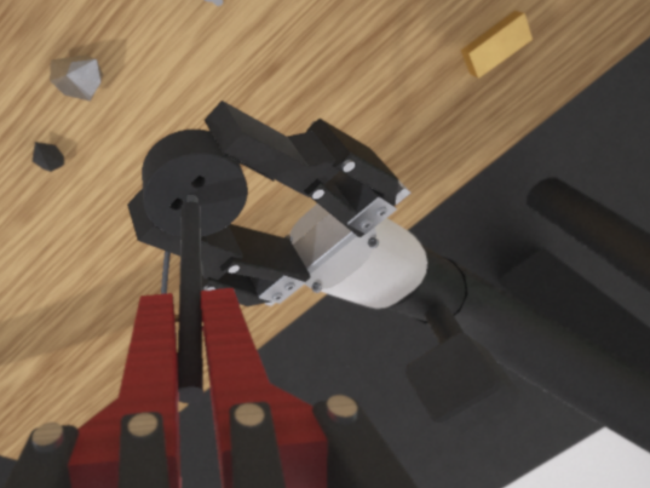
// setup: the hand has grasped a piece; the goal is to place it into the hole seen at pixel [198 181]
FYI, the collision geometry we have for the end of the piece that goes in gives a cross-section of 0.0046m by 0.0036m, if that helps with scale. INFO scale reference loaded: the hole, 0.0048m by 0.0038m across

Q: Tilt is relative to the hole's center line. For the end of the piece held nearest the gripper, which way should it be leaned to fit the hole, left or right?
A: right
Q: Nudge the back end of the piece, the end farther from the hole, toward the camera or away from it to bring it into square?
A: Toward the camera
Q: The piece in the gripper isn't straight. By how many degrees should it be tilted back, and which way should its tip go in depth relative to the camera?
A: 3°, tip away from the camera
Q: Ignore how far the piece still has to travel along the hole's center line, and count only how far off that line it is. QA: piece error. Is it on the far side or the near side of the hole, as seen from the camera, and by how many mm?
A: Far side, 6 mm
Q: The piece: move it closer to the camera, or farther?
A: Closer
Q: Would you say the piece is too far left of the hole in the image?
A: Yes
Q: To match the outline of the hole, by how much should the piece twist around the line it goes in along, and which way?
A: Clockwise, 43°.
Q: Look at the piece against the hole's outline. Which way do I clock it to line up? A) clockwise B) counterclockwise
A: A
